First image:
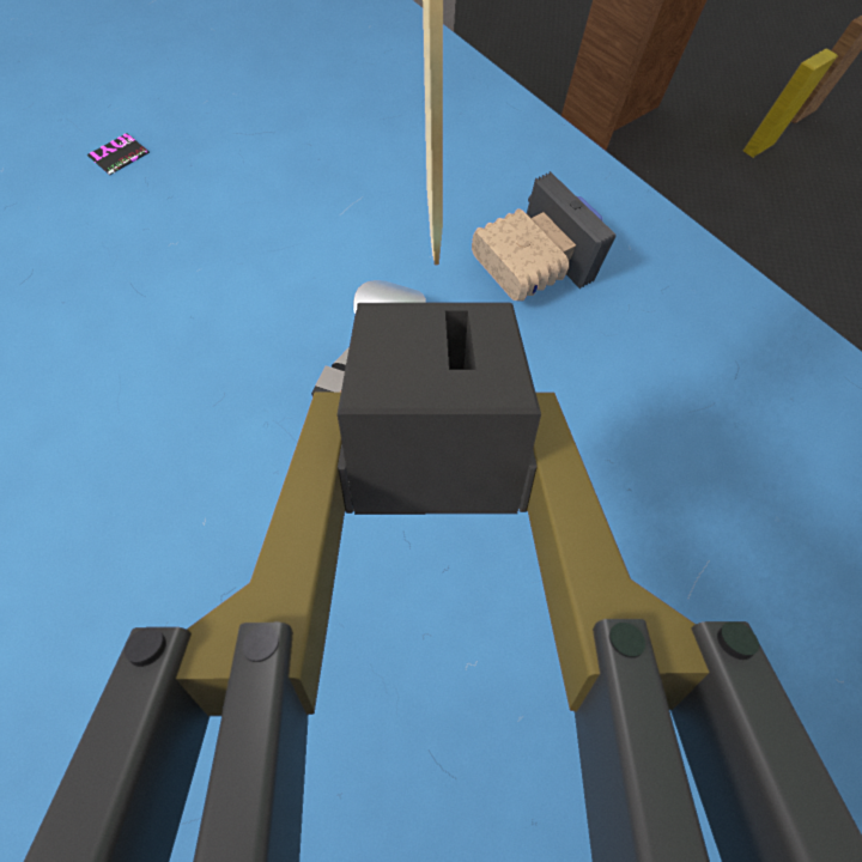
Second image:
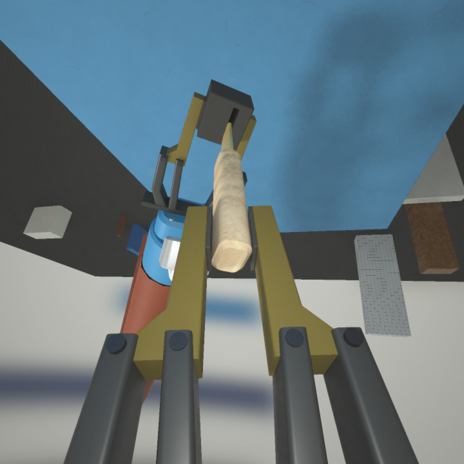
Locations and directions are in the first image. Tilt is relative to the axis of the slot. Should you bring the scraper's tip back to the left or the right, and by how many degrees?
The left, 2°
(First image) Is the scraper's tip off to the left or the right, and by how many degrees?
The right, 2°
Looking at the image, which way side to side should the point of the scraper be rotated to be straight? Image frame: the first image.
Left
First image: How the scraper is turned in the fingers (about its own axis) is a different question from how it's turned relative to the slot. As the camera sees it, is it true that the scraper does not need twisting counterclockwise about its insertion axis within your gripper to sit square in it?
No
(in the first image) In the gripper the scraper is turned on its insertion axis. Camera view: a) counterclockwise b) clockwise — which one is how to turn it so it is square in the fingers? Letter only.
a
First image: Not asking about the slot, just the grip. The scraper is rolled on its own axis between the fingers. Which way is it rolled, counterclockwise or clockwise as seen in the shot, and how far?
Clockwise, 19°
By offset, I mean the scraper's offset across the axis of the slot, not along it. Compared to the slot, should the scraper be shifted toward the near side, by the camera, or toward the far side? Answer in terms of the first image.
Toward the far side, 0.9 mm.
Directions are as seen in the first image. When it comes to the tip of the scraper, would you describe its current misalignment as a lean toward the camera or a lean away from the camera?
Toward
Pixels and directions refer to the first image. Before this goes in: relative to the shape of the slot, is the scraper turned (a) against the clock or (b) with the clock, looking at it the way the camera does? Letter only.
a
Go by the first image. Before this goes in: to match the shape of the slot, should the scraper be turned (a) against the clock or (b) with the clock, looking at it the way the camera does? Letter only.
b
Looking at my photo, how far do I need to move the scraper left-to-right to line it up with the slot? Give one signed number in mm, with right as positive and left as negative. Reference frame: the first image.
+5.2 mm
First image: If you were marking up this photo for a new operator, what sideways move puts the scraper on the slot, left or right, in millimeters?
Right, 5.2 mm
